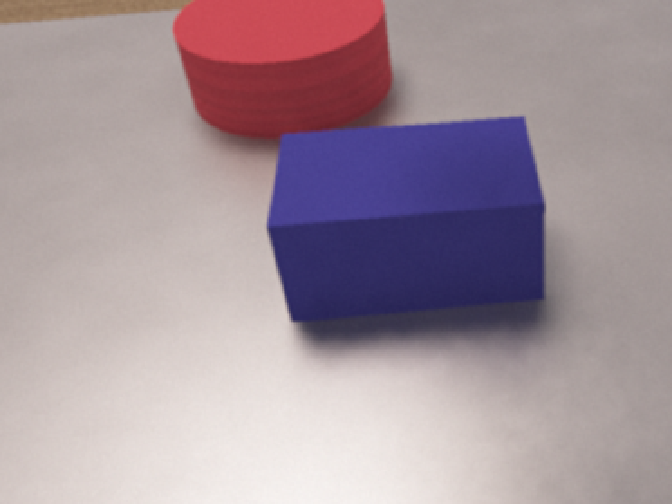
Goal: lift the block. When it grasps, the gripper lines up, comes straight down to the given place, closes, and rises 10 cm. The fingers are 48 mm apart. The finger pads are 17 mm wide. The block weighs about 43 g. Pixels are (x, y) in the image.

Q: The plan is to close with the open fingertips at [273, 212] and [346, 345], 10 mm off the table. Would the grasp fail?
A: Yes.
